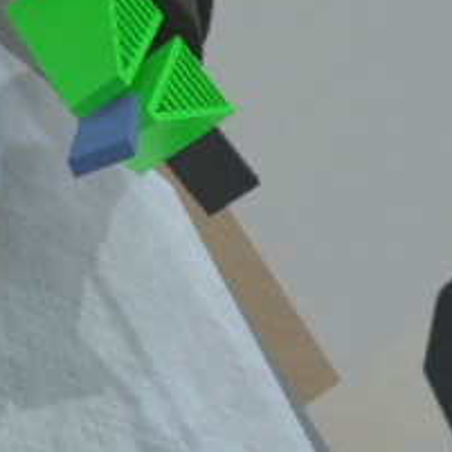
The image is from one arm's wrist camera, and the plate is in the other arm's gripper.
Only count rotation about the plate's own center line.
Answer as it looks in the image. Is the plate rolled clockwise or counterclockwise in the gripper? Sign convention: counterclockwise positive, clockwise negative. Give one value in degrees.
-15
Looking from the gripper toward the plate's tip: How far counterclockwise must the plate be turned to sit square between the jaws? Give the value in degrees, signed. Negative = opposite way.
-15
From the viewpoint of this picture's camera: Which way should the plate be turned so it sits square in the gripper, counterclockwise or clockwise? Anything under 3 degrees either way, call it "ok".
Counterclockwise
